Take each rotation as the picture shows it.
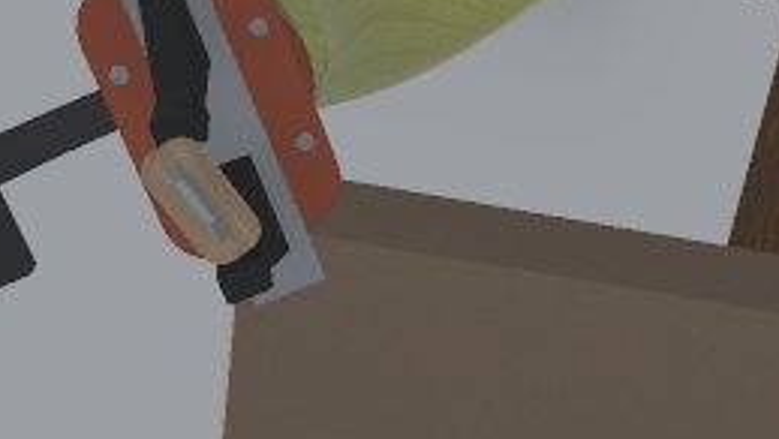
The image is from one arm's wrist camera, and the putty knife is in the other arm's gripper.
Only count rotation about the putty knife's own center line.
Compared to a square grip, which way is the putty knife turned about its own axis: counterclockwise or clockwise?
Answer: Counterclockwise

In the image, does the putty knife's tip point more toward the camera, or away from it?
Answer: Toward
